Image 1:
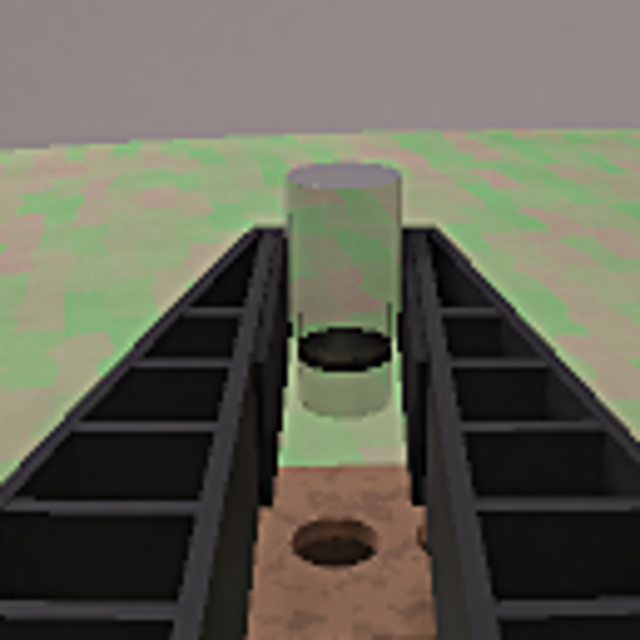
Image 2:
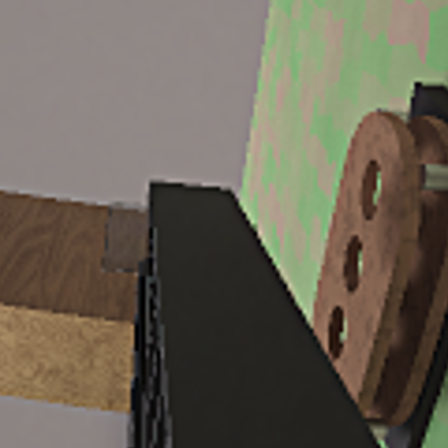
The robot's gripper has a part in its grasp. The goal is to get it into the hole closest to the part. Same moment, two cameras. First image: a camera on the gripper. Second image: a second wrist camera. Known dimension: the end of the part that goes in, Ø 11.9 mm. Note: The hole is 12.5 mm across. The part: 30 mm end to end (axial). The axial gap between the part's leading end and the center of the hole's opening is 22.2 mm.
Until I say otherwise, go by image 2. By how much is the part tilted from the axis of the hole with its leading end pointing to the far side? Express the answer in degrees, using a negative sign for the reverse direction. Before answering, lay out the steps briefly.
If it were straight, the part would be seen about 78° from end-on
It's seen about 82° from end-on
Its back end leans 82 - 78 = 4° to the far side, so its leading end points to the near side
Final answer: -4

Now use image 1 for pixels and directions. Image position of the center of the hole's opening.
(335, 541)

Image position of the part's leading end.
(345, 400)

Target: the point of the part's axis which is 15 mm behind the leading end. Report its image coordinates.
(344, 290)

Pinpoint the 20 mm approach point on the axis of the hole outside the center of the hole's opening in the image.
(333, 415)

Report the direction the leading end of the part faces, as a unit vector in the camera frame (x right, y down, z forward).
[-0.03, 0.91, 0.41]

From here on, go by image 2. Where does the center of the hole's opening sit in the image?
(353, 264)

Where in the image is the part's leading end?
(251, 251)

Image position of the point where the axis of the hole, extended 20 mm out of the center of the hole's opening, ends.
(261, 257)

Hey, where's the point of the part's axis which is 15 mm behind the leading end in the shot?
(179, 243)

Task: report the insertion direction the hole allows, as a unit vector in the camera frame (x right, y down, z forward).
[0.99, 0.10, 0.14]

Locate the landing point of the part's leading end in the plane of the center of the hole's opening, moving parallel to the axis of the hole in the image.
(354, 258)

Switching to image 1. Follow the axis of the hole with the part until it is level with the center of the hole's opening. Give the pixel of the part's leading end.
(347, 542)
